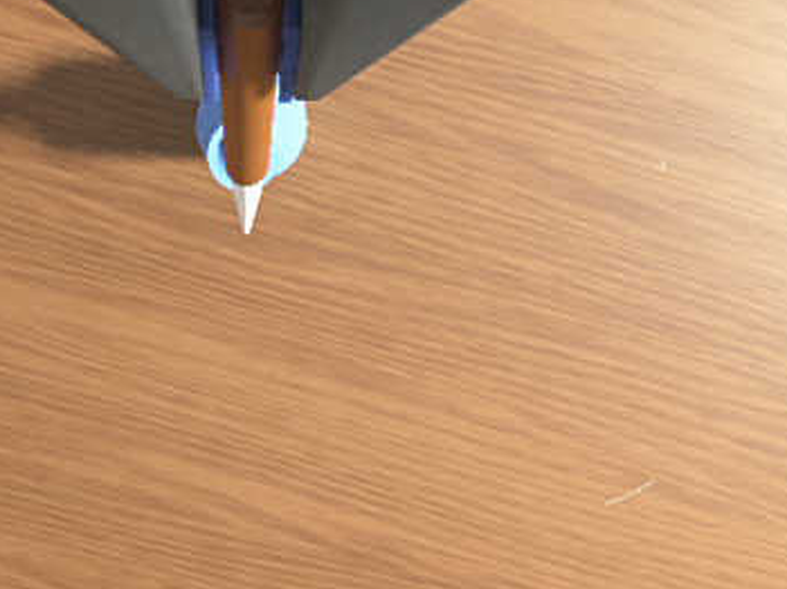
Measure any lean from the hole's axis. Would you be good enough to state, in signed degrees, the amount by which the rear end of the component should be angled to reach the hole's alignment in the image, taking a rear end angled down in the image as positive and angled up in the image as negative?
+21°

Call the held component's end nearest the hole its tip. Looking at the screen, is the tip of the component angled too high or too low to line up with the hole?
Too low

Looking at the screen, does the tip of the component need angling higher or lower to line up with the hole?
Higher

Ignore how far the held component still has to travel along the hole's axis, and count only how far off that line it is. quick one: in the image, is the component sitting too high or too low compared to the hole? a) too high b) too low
b

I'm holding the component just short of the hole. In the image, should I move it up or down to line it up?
up

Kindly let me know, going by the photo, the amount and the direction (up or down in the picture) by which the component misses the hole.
Down, 12.9 mm

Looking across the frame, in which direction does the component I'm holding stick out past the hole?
To the right.

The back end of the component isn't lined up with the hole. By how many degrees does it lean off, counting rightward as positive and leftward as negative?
+2°

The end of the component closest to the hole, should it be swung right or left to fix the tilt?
It should be swung right.

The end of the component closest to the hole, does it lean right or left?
It leans left.
